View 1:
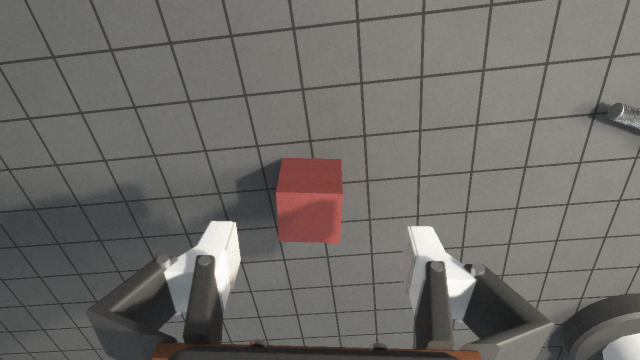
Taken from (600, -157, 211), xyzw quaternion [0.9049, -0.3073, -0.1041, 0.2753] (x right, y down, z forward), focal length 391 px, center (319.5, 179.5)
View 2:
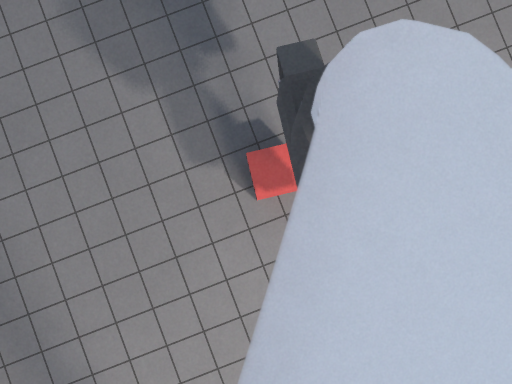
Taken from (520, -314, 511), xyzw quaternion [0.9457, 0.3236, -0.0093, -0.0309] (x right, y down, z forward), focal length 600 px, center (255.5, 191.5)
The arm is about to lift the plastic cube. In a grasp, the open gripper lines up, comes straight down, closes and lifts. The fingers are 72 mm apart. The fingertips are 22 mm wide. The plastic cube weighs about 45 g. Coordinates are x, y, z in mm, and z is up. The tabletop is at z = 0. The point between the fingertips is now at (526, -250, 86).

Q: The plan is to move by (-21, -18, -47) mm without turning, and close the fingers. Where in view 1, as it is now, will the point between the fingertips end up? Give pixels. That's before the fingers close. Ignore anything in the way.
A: (312, 221)

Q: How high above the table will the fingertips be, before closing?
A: 39 mm

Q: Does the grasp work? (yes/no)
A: no
